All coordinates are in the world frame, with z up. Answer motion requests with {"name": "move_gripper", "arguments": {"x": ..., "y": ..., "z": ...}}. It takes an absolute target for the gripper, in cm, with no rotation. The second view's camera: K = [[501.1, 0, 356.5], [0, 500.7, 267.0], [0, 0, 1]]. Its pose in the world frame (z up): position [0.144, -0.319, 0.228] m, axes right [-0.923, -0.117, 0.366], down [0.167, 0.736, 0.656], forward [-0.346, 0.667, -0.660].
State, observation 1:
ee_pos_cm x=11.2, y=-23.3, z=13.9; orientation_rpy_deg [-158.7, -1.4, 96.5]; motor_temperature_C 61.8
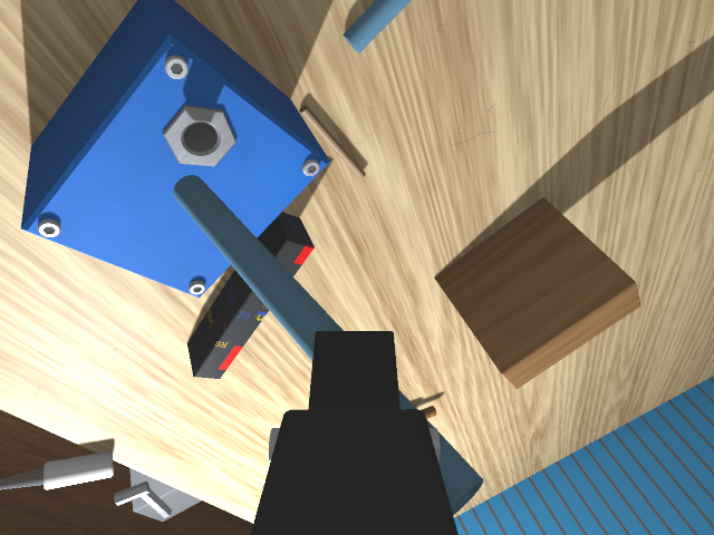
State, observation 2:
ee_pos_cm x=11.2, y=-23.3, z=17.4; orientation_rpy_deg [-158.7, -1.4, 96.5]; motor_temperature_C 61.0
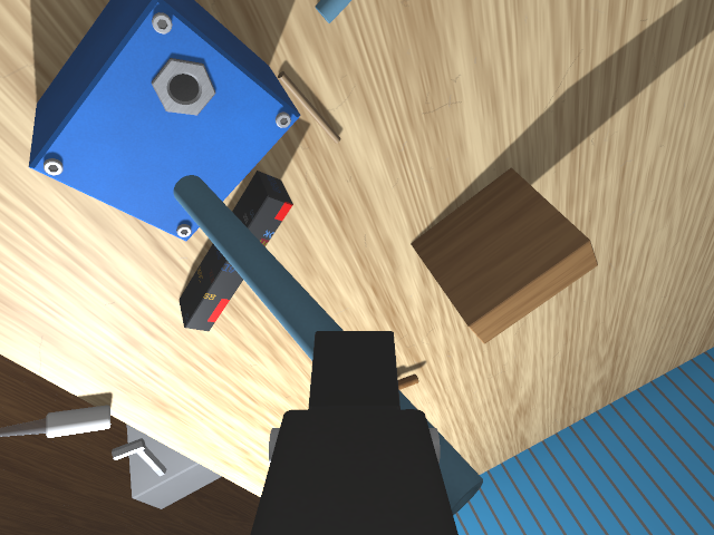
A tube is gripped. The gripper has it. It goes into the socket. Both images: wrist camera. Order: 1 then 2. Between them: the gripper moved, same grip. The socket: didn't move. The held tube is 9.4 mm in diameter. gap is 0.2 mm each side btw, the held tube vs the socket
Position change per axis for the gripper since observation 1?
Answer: x=0.0, y=0.0, z=3.5

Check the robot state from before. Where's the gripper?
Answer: x=11.2, y=-23.3, z=17.4

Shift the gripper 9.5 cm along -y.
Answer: {"name": "move_gripper", "arguments": {"x": 11.2, "y": -32.8, "z": 17.4}}
